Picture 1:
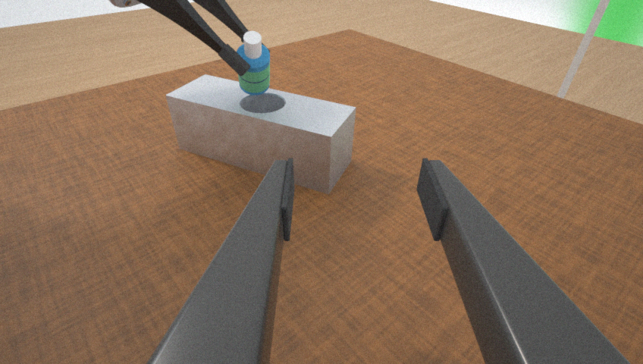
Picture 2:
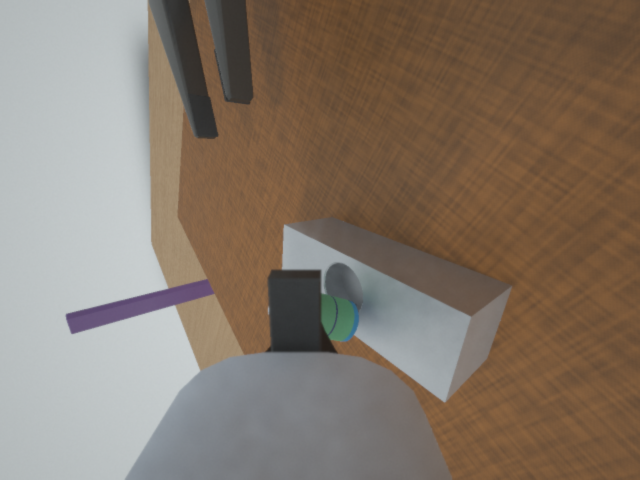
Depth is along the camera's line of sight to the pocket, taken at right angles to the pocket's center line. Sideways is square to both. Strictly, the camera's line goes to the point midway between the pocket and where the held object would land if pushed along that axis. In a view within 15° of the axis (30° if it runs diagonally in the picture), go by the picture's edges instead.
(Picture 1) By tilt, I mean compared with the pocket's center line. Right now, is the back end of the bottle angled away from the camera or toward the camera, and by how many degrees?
Toward the camera, 29 degrees
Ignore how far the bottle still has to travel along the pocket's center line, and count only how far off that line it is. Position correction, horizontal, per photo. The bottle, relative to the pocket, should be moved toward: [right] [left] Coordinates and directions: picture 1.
Right
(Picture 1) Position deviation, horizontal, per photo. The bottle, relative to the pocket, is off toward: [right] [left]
Left
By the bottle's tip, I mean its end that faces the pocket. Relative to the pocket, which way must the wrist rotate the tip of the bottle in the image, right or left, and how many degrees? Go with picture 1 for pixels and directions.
Right, 2 degrees
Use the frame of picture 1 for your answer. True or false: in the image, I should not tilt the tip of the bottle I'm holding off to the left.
True
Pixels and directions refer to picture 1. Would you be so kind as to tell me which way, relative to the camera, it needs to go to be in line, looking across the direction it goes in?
Toward the camera
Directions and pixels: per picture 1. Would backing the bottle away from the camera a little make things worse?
Yes
